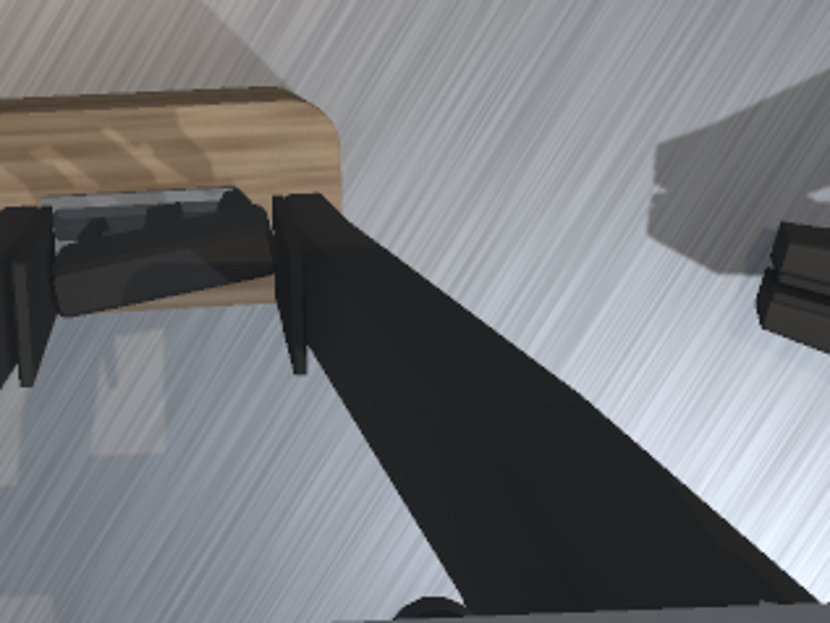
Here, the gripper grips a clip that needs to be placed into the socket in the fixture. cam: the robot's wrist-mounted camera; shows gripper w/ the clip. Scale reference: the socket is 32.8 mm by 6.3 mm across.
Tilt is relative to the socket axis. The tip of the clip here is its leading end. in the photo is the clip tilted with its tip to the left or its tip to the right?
right
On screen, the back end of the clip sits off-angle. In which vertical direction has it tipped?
Down
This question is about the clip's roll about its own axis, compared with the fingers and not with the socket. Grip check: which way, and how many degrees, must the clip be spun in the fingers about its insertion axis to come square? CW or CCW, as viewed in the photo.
CW 10°
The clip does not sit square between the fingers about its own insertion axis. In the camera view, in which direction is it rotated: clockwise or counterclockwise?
Counterclockwise
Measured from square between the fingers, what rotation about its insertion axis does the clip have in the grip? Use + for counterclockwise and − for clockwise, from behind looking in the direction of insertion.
10°
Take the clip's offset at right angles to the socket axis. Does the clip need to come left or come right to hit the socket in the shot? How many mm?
Left, 4.5 mm
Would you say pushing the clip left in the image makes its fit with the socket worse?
No
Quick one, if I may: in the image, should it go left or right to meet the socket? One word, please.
left
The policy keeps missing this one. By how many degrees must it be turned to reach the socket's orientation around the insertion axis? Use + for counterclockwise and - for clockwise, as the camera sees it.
-10°
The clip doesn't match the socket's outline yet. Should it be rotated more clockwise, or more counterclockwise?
It should be rotated more clockwise.
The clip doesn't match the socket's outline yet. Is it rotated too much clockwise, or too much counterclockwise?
It's rotated too much counterclockwise.
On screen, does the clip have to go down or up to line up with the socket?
Down
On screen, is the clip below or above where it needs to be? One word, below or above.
above
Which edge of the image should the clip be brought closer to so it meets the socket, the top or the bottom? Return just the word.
bottom
